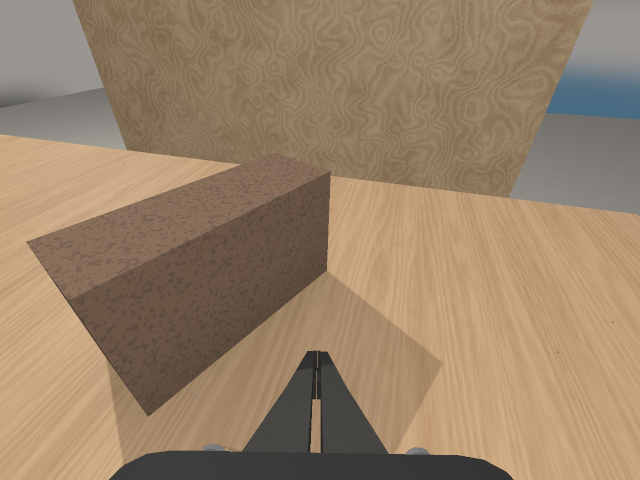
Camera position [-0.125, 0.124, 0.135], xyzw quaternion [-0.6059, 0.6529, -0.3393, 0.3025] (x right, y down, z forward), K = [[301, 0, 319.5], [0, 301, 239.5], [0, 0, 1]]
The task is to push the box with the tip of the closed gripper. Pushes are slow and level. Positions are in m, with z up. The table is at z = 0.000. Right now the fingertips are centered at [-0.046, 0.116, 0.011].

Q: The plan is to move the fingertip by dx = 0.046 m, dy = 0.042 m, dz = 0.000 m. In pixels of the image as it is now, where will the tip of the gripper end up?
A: [237, 290]

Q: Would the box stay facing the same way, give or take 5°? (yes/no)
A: no

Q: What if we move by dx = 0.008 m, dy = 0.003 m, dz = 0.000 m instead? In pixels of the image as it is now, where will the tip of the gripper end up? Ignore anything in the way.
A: [310, 344]
